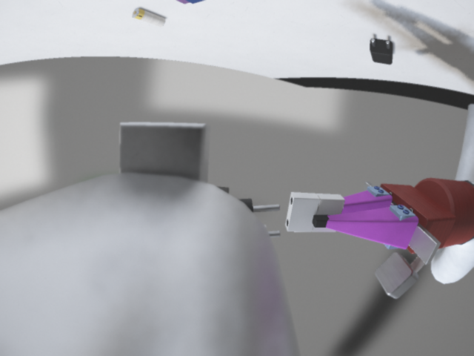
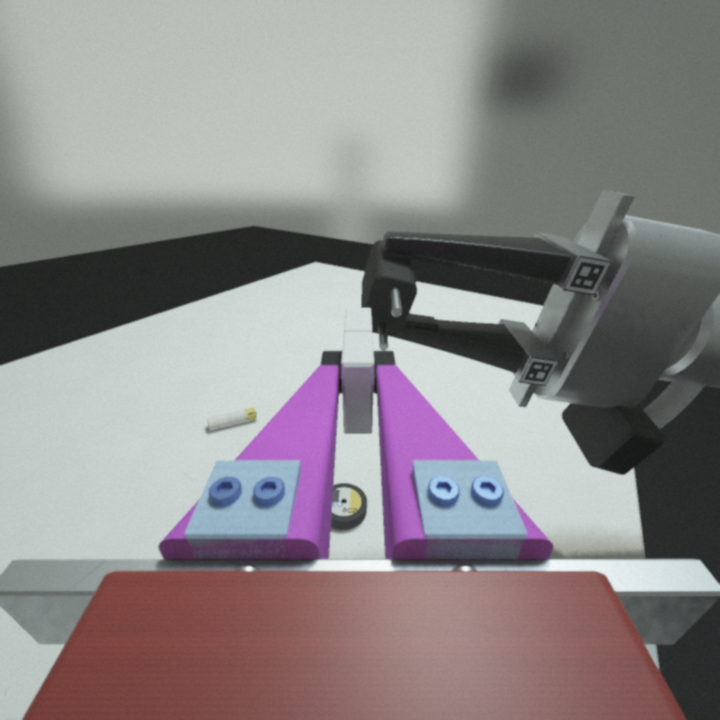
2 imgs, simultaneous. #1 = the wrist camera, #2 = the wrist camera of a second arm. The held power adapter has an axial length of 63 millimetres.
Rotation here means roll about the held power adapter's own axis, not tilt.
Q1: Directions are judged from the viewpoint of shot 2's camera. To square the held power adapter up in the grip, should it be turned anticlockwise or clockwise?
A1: Anticlockwise

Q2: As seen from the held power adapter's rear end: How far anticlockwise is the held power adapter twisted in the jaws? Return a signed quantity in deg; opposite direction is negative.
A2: 5

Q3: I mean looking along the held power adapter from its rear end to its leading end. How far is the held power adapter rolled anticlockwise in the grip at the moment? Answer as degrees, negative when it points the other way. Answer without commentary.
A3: 5

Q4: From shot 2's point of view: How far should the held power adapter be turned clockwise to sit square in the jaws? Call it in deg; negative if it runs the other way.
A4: -5
